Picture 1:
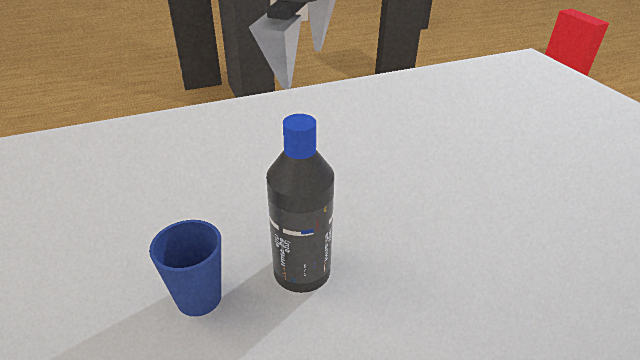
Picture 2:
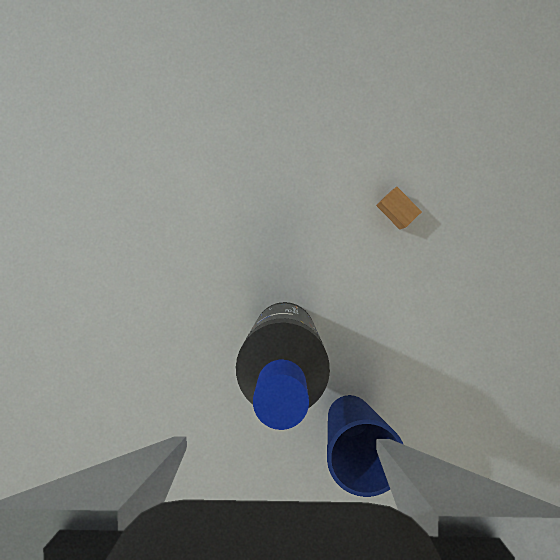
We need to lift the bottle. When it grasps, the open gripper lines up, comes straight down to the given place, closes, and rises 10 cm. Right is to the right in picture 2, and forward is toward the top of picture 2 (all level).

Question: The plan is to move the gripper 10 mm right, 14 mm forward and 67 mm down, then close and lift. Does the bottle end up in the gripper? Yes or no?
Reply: No

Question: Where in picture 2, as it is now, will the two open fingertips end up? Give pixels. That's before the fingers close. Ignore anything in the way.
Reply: (239, 356) and (363, 356)

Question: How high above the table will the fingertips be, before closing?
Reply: 167 mm

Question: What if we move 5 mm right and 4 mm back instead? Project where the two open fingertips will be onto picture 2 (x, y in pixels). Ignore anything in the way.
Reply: (201, 453) and (391, 455)

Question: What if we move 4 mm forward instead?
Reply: (186, 432) and (376, 434)
